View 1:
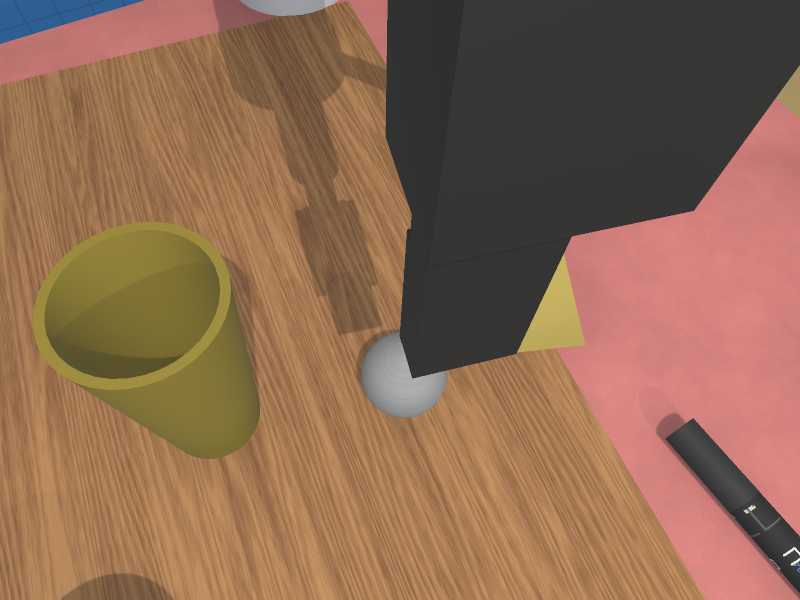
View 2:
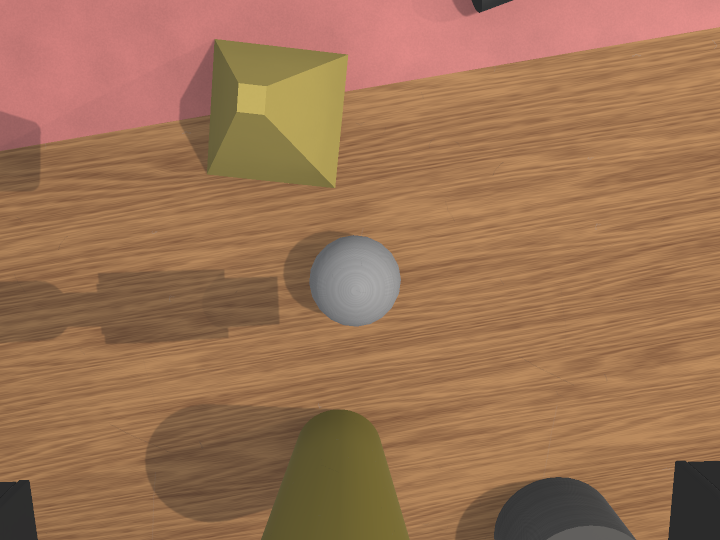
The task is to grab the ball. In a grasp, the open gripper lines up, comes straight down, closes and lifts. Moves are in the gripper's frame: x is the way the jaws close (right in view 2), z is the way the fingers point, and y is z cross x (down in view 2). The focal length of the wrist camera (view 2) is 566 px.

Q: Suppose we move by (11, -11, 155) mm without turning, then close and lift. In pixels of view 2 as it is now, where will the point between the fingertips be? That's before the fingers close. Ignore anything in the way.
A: (375, 279)

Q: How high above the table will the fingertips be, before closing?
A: 22 mm

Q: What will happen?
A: It's held firmly, and lifts cleanly.

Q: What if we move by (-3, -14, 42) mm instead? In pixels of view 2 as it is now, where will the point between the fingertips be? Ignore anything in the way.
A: (341, 364)

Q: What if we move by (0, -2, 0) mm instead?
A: (356, 514)

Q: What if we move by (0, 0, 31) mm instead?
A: (354, 440)

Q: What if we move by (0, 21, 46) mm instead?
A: (355, 487)

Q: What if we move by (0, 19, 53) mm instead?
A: (355, 464)

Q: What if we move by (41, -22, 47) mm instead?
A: (514, 320)
